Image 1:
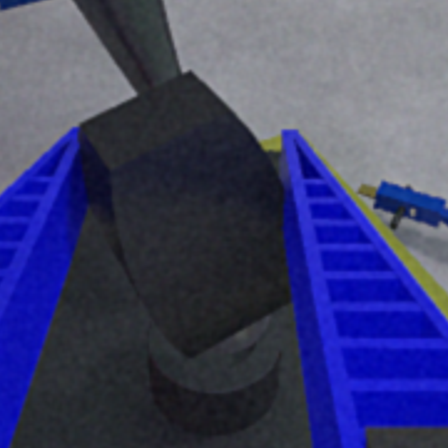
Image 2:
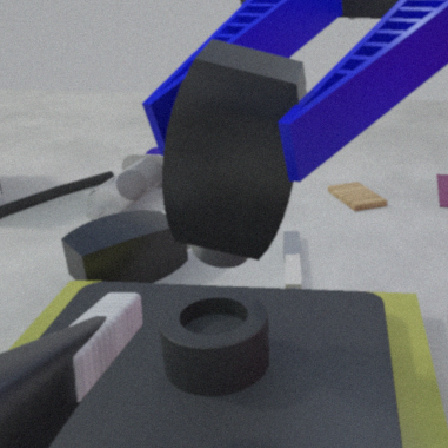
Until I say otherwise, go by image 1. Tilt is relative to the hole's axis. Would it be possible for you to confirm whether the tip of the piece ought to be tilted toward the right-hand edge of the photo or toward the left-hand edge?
It ought to be tilted toward the left-hand edge.
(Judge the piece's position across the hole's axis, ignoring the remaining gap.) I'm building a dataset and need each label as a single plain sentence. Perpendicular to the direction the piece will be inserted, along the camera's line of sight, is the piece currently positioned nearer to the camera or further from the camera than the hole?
It is positioned nearer to the camera.
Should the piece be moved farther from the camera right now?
Yes
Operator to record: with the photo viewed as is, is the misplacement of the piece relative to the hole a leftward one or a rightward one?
Rightward
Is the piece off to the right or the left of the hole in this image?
The right
